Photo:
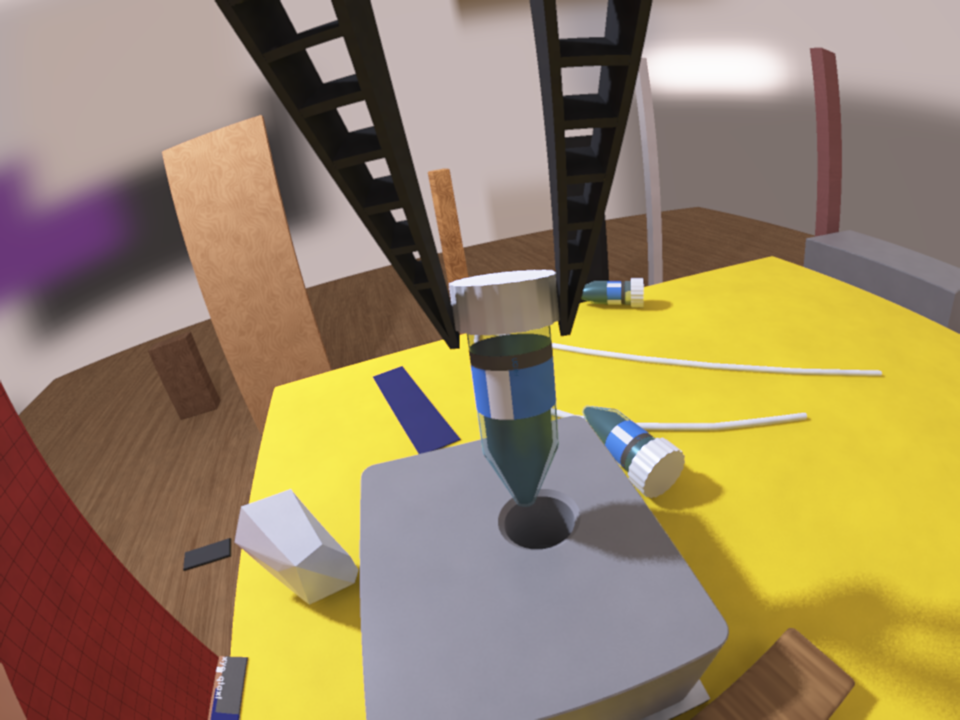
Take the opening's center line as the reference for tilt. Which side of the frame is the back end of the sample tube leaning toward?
Right
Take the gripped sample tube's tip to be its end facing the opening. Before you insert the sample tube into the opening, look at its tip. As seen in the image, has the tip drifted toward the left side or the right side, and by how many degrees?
The left side, 2 degrees
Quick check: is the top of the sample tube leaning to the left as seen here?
No.
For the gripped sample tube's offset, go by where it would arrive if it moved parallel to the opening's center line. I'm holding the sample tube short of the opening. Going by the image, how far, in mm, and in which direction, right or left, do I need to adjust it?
3.8 mm, right
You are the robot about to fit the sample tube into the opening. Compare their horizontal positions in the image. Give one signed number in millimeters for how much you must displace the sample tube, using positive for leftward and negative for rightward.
-3.8 mm
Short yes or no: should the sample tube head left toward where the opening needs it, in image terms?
No
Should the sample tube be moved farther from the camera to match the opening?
Yes
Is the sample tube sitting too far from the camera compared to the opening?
No
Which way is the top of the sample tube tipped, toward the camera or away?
away
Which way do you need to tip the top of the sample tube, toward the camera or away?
toward
